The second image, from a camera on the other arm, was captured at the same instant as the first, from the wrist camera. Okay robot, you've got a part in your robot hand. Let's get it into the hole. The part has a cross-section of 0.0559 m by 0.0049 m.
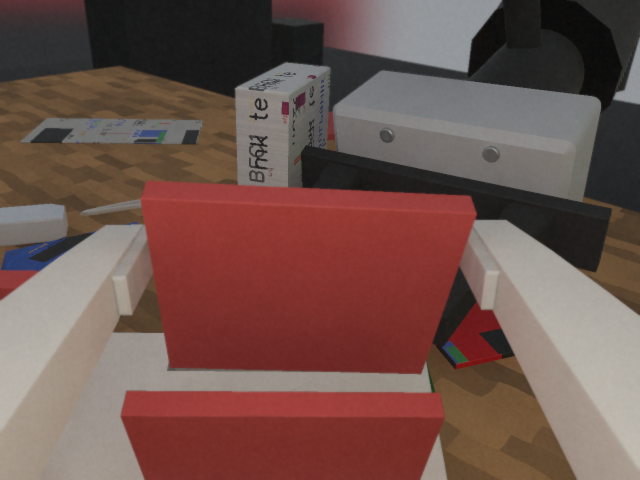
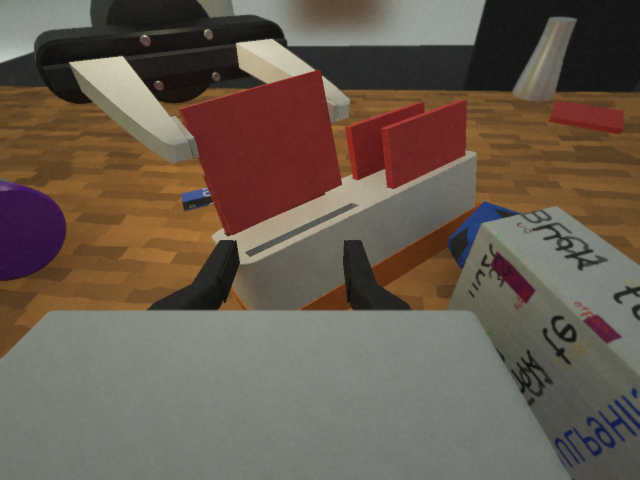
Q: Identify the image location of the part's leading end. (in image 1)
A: (297, 362)
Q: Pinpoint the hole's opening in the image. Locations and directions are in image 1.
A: (286, 361)
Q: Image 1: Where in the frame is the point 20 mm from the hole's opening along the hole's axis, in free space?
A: (287, 309)
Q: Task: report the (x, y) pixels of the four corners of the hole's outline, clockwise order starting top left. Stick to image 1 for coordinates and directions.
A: (170, 350), (400, 352), (403, 372), (166, 370)
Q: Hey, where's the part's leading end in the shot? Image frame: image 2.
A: (289, 207)
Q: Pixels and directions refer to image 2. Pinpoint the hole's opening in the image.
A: (305, 227)
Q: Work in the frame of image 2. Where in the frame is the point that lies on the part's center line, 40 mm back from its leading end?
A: (261, 111)
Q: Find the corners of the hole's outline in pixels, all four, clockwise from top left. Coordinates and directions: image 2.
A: (244, 252), (351, 202), (359, 205), (249, 257)
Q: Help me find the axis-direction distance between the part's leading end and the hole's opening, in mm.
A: 9.2 mm
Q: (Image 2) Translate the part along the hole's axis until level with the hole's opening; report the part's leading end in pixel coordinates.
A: (294, 225)
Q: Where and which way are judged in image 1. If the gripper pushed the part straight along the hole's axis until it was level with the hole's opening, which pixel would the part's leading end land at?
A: (296, 384)
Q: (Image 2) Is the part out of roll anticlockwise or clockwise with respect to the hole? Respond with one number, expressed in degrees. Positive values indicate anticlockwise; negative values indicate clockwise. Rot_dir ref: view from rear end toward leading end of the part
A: 0
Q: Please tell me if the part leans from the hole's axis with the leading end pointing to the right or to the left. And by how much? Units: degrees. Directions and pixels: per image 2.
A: right, 1 degree
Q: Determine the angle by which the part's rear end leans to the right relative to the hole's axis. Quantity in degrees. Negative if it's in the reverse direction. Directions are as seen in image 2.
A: -1
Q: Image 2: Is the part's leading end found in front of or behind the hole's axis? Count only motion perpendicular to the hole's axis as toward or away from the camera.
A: behind
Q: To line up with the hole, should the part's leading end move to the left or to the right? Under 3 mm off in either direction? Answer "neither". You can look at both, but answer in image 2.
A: right
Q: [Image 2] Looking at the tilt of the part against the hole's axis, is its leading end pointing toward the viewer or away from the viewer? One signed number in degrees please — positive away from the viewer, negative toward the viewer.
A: 1
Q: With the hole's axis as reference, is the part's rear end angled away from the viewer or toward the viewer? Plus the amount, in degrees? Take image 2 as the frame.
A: toward, 1 degree
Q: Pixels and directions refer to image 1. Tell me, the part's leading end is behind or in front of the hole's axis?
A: in front
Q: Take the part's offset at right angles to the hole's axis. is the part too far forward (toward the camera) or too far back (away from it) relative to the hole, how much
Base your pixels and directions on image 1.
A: too far forward, 6.4 mm
